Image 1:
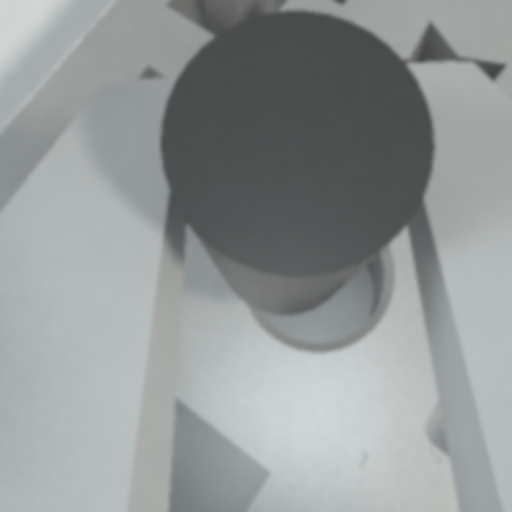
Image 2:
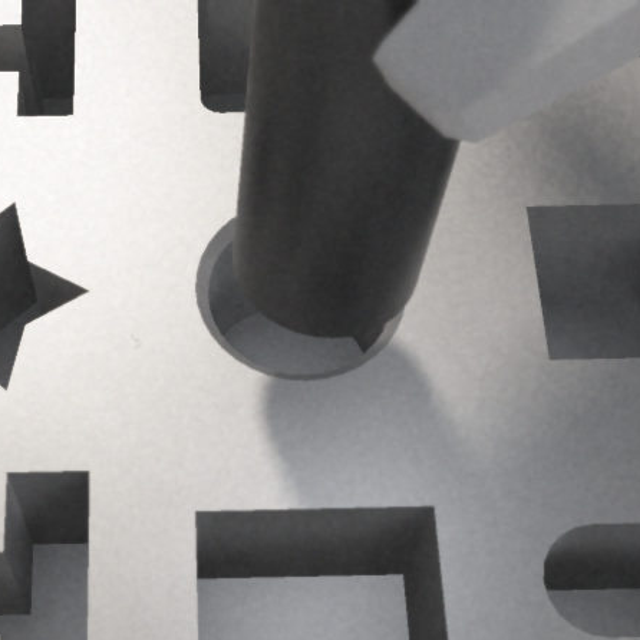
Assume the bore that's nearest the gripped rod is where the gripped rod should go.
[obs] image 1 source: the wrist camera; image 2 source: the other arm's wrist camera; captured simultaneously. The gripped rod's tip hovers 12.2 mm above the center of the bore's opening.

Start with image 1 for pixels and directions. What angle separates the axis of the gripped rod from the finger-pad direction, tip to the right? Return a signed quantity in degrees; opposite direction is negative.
-2

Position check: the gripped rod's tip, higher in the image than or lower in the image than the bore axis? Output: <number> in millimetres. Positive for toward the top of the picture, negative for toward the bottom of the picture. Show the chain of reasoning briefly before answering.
Tip at (284, 244), bore at (317, 270)
Gap along the axis ≈ 12.2 mm
Pushed straight in, it lands at (287, 261)
Its miss has a component of 9.9 px toward the top of the picture
Scale that way ≈ 7.04 px/mm
Offset = 9.9 / 7.04 = 1.4 mm
So: 1.4

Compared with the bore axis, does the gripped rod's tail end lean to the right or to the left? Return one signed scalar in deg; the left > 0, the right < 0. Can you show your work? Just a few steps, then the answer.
Tip at (284, 244)
50 mm back along its center line: (295, 152)
If it were straight, that would be at (267, 105)
The difference has a component of 28.1 px to the right
At about 13.98 px/mm, that's 28.1 / 13.98 = 2.0 mm
Its tail end leans asin(2.0 / 50) = 2° that way, so its tip points to the left
So: -2

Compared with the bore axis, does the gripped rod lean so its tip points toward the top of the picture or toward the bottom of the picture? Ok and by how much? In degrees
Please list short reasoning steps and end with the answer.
Tip at (284, 244)
50 mm back along its center line: (295, 152)
If it were straight, that would be at (267, 105)
The difference has a component of 47.0 px toward the bottom of the picture
At about 13.22 px/mm, that's 47.0 / 13.22 = 3.6 mm
Its tail end leans asin(3.6 / 50) = 4° that way, so its tip points toward the top of the picture
So: Up, 4 degrees
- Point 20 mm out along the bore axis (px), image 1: (319, 242)
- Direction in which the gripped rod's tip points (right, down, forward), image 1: [0.00, 0.35, 0.94]
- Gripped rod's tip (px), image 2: (325, 259)
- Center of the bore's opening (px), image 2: (300, 286)
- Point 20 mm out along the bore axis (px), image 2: (315, 173)
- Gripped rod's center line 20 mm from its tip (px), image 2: (354, 113)
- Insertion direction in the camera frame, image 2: [0.01, 0.41, 0.91]
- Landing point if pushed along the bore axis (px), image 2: (315, 322)

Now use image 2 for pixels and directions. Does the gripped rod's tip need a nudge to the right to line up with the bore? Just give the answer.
No

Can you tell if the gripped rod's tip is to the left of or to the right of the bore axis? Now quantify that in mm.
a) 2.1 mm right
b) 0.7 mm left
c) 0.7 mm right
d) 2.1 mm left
a
